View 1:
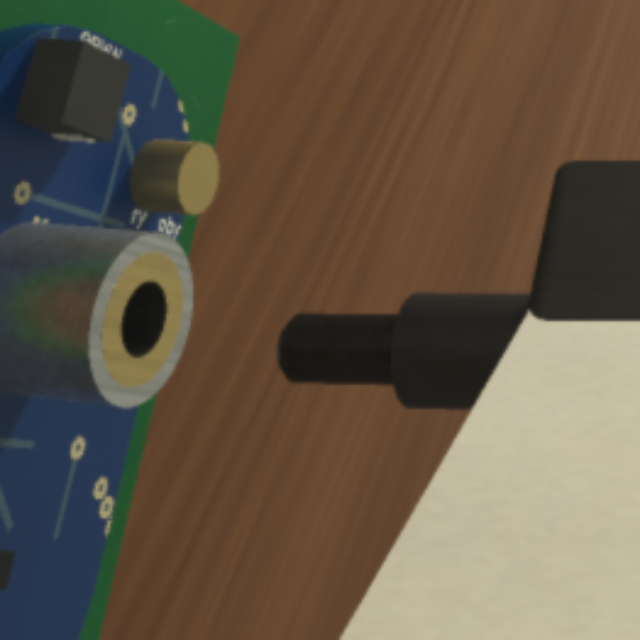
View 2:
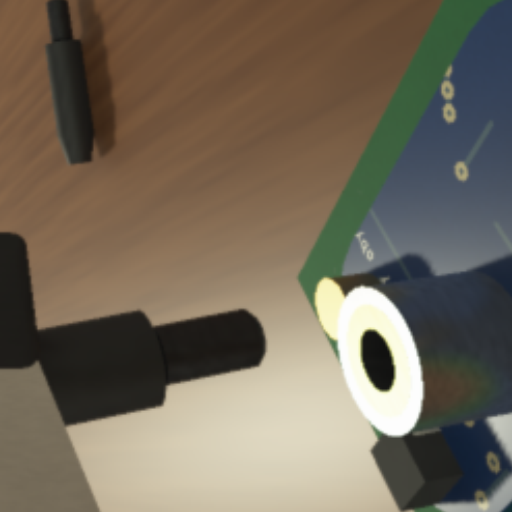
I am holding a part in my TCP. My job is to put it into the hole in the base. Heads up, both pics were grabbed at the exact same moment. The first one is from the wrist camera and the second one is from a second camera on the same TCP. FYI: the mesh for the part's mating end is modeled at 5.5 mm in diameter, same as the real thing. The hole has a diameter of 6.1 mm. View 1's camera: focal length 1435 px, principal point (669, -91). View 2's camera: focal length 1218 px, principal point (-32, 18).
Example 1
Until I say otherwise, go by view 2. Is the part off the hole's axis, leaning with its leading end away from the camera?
no

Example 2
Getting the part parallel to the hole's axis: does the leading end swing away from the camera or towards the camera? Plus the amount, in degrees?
4° away

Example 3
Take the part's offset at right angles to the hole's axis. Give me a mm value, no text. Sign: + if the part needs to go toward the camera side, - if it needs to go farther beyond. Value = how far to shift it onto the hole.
1.1

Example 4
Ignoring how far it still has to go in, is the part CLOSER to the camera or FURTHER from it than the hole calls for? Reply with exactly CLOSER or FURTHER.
FURTHER

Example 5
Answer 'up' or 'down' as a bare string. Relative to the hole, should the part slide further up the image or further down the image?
down

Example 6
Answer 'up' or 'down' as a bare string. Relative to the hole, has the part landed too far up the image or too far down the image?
up

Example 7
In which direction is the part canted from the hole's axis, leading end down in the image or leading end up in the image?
up
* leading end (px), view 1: (288, 347)
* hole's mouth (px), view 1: (144, 318)
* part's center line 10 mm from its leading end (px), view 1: (402, 349)
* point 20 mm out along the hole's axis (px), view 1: (367, 342)
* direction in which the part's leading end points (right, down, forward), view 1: [-0.97, 0.05, 0.23]
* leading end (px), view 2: (257, 336)
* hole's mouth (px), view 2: (377, 360)
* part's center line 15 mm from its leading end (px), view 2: (108, 366)
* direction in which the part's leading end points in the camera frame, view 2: [0.97, -0.14, 0.19]
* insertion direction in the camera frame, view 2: [0.97, -0.08, 0.25]
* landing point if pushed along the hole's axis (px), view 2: (361, 319)
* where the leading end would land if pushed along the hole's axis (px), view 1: (168, 335)

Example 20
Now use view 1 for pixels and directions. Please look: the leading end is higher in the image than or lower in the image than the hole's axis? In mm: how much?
1.1 mm lower

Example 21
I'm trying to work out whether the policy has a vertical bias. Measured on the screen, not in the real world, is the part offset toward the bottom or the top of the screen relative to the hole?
Bottom
